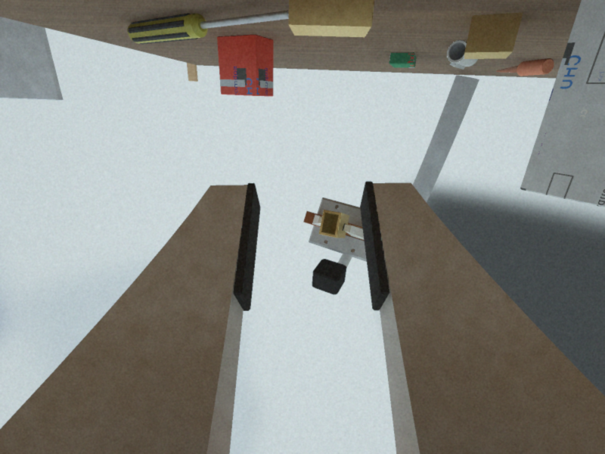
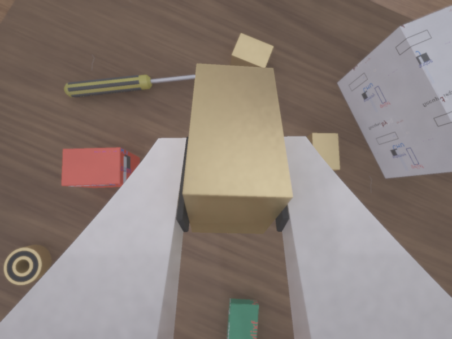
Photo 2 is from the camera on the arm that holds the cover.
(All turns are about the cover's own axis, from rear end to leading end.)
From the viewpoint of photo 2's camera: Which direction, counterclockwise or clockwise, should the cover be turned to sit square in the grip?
Counterclockwise

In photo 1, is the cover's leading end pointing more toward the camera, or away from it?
Toward

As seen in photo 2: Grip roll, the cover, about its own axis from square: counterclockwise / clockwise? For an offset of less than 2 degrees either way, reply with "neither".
Clockwise
